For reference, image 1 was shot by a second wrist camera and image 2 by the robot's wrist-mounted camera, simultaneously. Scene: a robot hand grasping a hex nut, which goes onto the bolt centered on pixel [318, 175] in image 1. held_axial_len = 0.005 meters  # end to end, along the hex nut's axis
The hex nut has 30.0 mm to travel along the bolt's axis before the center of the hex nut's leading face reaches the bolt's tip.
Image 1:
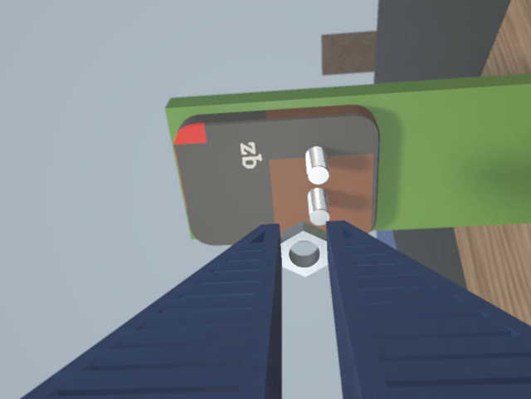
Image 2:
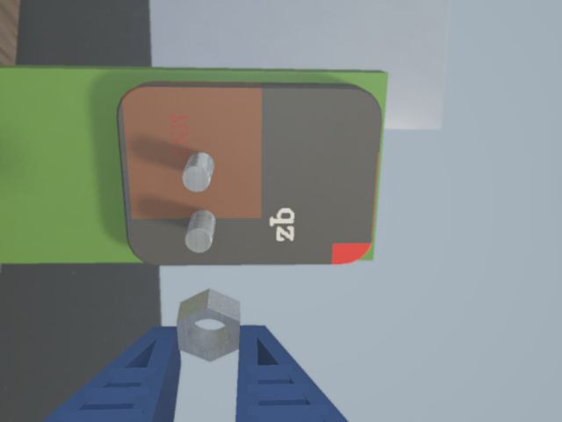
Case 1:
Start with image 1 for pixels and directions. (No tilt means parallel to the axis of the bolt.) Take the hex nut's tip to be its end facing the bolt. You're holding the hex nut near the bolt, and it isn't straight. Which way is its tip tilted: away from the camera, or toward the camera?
away
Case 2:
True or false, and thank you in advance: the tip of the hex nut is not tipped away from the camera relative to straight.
False
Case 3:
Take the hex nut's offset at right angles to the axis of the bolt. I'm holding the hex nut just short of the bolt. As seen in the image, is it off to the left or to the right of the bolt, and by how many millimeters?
To the left, 5.0 mm
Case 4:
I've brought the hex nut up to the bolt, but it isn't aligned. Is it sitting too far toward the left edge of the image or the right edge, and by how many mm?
The left edge, 5.0 mm
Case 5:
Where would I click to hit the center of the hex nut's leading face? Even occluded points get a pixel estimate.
[303, 242]
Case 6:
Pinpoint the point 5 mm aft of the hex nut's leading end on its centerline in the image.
[304, 254]
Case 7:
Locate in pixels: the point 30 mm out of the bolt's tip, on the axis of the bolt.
[326, 242]
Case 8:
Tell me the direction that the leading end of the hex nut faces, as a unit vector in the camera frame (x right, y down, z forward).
[0.04, -0.39, 0.92]
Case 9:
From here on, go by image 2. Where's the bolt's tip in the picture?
[198, 240]
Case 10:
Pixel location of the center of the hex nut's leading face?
[211, 314]
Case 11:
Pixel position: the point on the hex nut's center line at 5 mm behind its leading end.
[208, 335]
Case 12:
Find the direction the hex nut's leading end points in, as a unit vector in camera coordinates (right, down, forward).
[-0.05, -0.47, 0.88]
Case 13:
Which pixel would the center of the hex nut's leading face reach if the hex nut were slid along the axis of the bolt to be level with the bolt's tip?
[221, 242]
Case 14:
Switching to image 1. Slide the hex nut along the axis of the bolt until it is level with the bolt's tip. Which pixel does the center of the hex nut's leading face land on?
[299, 175]
